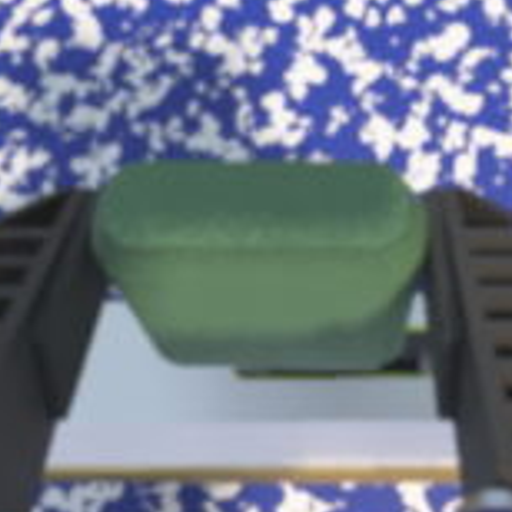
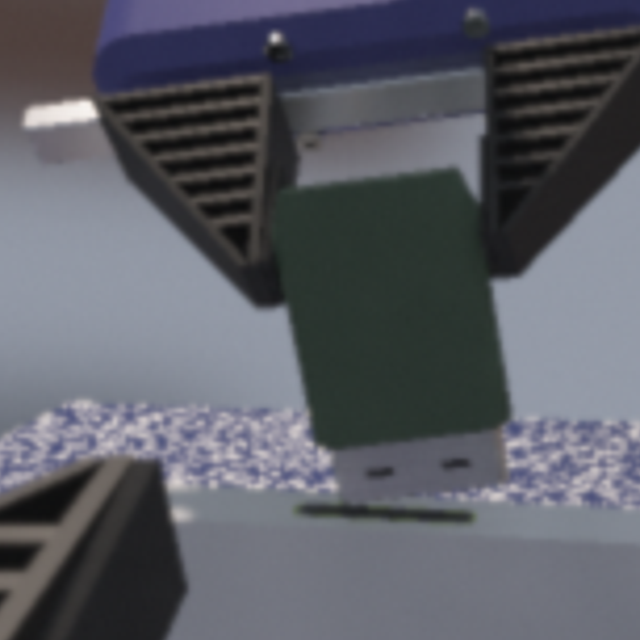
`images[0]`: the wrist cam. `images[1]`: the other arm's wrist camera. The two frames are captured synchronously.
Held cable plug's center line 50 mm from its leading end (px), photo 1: [256, 207]
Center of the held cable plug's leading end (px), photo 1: [283, 350]
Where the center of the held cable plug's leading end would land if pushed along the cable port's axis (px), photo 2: [425, 514]
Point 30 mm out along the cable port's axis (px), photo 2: [383, 335]
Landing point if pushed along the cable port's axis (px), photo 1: [289, 357]
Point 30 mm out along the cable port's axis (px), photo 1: [289, 285]
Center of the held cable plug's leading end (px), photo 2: [425, 490]
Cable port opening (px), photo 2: [385, 513]
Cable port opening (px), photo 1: [334, 353]
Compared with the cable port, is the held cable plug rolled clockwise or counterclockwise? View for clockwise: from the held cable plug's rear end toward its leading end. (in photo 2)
Counterclockwise
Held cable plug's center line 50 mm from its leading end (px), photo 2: [369, 186]
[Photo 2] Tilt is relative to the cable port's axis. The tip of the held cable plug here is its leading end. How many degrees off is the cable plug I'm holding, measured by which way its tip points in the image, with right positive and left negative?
10°
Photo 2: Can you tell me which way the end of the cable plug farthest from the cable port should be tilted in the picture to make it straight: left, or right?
Right
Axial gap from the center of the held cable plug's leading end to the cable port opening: 4.2 mm
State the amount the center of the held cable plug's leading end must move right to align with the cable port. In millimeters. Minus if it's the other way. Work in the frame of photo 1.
6.6
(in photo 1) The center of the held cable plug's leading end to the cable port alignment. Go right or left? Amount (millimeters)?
Right, 6.6 mm
